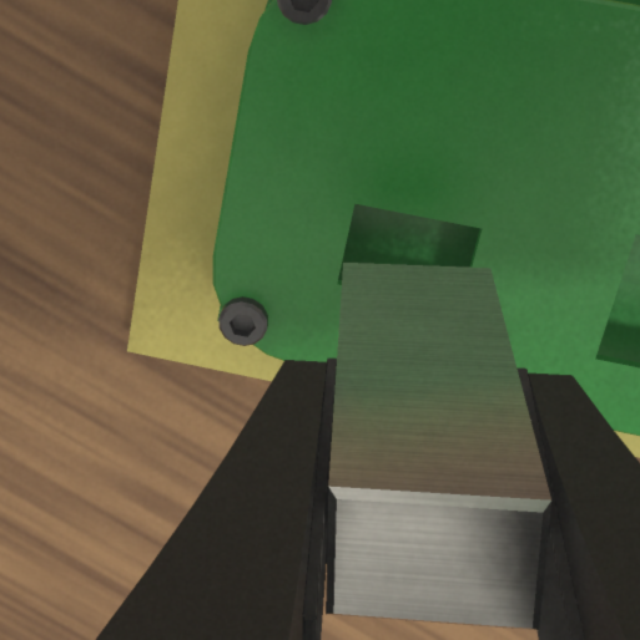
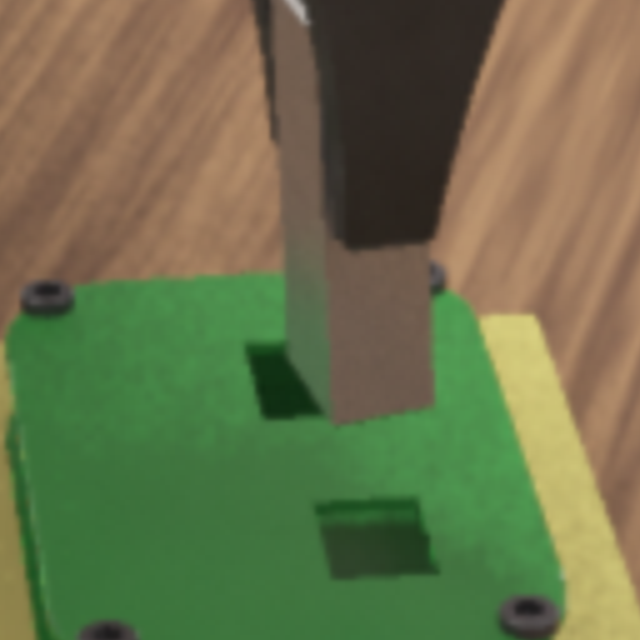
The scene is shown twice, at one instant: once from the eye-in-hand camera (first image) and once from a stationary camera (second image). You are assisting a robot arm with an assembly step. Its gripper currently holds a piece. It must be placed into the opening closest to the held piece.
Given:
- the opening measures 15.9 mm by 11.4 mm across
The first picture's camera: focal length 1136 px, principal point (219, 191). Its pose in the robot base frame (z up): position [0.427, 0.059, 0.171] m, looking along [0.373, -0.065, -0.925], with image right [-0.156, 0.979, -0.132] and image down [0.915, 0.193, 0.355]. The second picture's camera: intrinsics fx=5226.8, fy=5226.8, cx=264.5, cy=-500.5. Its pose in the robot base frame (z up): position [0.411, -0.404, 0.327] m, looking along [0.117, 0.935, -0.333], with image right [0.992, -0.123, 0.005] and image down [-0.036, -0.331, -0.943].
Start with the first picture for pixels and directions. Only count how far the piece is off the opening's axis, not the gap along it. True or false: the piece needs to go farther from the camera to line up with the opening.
True

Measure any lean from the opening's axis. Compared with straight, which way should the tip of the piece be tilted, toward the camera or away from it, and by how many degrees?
Toward the camera, 3°

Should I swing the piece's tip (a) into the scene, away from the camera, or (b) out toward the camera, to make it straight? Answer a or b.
b

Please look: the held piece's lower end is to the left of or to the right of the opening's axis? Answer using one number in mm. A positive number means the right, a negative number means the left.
0.3

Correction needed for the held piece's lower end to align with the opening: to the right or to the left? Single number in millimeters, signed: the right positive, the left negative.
-0.3

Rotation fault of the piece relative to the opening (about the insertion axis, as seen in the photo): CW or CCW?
CCW
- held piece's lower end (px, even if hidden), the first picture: (413, 310)
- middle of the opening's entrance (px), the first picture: (408, 257)
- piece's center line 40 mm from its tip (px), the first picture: (431, 522)
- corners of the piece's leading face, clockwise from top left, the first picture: (349, 265), (483, 271), (478, 353), (346, 347)
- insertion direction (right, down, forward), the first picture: [0.13, -0.36, 0.93]
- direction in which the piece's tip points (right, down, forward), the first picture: [0.13, -0.31, 0.94]
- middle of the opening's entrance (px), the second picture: (375, 537)
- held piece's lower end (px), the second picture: (360, 385)
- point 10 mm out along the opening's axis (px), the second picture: (376, 454)
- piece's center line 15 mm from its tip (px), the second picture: (355, 257)
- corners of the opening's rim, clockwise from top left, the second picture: (312, 502), (417, 495), (440, 573), (332, 580)
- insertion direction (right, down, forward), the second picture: [0.00, 0.94, 0.33]
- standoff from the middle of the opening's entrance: 18.4 mm
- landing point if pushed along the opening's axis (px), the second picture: (358, 539)
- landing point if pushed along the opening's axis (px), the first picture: (410, 243)

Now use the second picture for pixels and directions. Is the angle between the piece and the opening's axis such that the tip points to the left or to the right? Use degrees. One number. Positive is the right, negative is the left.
3

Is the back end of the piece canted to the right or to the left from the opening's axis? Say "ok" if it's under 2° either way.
left

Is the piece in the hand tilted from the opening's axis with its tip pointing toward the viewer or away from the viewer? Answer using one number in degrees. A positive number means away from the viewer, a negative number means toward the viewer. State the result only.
1

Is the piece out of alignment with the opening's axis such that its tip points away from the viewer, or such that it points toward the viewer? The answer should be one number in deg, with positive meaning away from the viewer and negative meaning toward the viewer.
1
